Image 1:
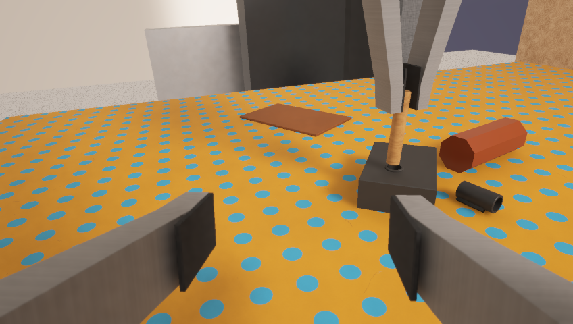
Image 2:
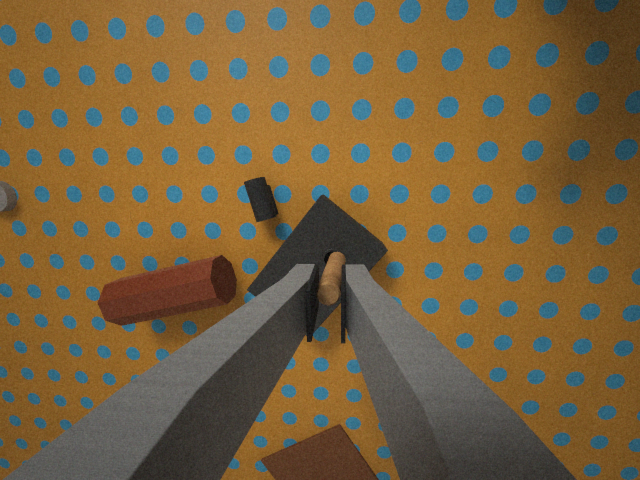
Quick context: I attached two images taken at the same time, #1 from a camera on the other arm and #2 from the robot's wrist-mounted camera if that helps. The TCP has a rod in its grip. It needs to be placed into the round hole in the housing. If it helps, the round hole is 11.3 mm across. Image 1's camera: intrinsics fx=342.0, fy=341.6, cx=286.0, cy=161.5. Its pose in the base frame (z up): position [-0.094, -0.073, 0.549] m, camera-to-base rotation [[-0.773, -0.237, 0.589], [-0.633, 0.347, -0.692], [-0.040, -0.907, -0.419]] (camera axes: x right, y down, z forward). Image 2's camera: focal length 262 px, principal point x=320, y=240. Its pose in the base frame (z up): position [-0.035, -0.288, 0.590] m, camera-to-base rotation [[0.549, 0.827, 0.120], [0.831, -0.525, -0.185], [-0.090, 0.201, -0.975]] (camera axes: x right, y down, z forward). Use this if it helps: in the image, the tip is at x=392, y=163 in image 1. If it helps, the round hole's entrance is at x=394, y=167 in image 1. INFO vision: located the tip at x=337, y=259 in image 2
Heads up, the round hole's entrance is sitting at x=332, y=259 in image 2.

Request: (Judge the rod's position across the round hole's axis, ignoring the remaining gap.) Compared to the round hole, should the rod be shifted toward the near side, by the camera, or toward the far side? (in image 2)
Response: Toward the far side, 2 mm.

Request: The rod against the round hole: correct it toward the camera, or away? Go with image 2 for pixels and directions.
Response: away

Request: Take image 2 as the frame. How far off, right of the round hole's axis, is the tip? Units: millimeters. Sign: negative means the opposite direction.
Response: 3
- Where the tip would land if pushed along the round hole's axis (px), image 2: x=337, y=257
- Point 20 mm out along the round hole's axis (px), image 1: x=396, y=144
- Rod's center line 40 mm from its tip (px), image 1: x=400, y=115

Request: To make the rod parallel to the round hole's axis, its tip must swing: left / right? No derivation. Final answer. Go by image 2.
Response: Left
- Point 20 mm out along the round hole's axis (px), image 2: x=331, y=269
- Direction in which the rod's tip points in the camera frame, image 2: [0.13, -0.18, 0.98]

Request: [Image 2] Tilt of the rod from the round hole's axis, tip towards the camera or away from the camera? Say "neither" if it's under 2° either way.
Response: neither

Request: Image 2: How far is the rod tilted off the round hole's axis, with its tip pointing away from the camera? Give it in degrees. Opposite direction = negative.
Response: 1
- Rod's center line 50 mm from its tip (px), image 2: x=329, y=287
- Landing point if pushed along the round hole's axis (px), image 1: x=392, y=168
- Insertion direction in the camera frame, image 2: [0.09, -0.20, 0.98]

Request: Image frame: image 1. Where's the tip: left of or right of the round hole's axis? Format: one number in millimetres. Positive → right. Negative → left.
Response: -2

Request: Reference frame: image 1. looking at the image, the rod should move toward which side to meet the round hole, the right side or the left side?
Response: the right side
